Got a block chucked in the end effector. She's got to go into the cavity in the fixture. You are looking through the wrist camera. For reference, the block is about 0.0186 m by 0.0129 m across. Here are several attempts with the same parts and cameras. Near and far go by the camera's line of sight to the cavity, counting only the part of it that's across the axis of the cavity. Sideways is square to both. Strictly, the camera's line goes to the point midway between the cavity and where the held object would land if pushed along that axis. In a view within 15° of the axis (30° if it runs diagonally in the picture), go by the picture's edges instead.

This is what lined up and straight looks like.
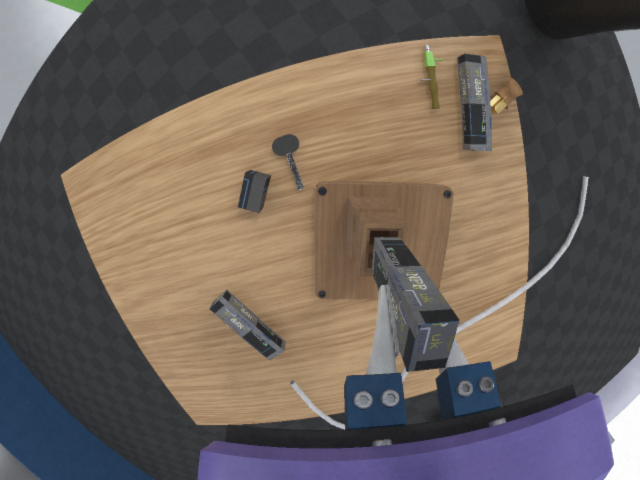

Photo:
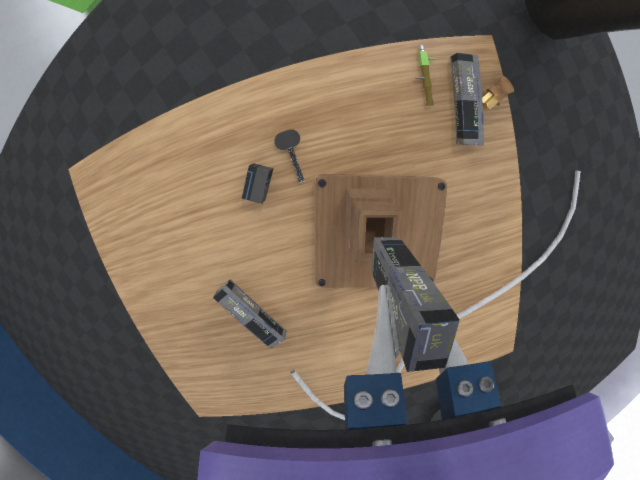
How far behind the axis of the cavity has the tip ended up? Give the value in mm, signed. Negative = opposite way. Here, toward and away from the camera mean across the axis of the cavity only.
3.1
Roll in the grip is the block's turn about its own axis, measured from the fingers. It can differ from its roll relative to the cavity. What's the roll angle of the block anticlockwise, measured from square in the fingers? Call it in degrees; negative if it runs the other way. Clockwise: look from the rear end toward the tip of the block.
0.0
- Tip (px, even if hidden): [385, 254]
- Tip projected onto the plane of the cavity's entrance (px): [379, 243]

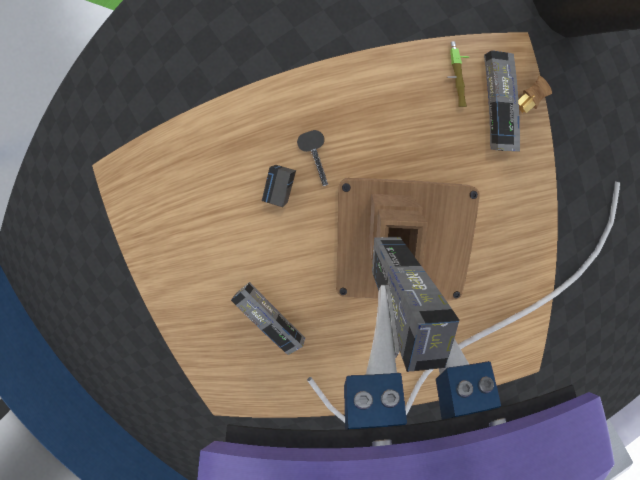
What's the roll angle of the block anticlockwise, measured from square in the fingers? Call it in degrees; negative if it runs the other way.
0.0
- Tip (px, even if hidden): [385, 254]
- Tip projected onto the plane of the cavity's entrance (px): [385, 253]
